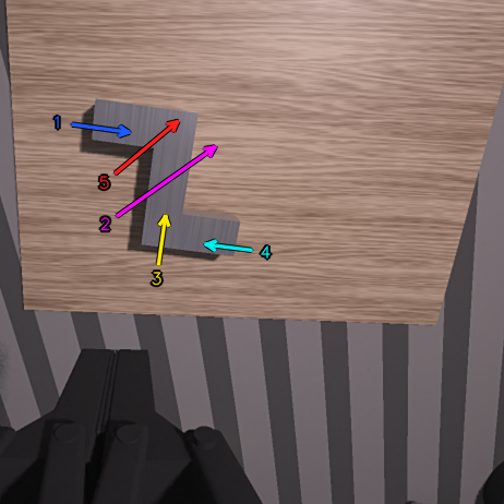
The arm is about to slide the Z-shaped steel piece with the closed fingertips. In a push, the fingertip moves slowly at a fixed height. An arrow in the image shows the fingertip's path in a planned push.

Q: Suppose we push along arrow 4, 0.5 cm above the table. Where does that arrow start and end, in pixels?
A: From (251, 250) to (206, 244)

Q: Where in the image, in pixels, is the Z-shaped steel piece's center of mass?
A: (168, 179)

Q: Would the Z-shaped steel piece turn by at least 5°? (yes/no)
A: yes
